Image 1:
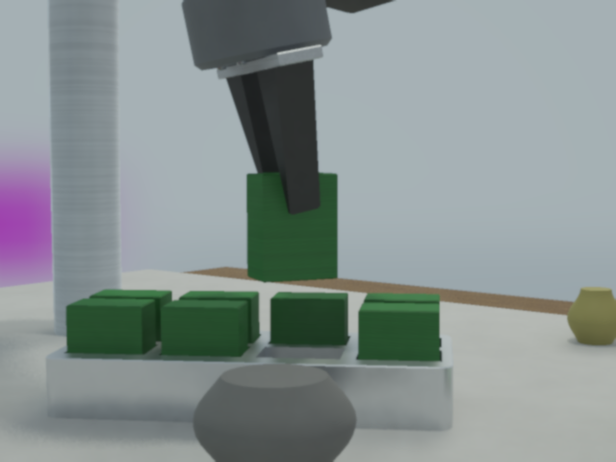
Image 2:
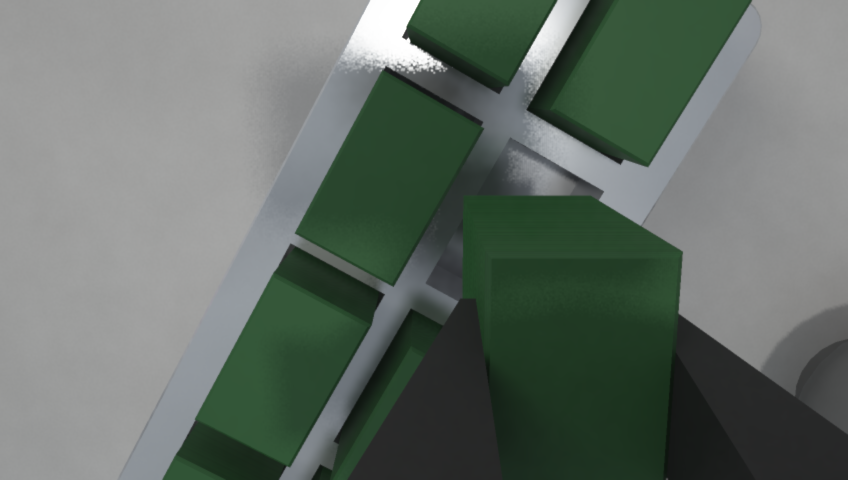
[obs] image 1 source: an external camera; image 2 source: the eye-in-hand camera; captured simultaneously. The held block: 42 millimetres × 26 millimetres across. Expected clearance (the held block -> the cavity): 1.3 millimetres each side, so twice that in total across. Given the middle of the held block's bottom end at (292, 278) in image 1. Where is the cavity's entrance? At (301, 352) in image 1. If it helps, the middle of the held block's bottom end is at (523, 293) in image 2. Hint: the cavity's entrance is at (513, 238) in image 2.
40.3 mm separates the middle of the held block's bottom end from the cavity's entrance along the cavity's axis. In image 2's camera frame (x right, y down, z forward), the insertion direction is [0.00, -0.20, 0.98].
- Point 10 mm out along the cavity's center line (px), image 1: (301, 334)
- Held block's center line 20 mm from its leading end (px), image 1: (292, 240)
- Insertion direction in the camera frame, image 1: [0.00, 1.00, 0.08]
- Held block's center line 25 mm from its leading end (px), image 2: (542, 330)
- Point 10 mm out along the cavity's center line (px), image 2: (518, 245)
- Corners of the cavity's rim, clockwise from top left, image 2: (510, 137), (604, 191), (516, 333), (425, 283)
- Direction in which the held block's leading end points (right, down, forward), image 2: [0.00, -0.20, 0.98]
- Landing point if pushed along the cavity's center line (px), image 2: (503, 252)
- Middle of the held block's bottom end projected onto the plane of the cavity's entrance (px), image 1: (292, 352)
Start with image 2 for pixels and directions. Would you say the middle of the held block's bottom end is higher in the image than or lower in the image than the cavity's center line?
Lower
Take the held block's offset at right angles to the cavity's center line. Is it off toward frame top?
No
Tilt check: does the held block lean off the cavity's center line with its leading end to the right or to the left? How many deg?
0 degrees
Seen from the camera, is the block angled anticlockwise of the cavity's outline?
Yes
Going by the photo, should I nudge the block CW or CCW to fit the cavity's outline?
Nudge it 29° CW.
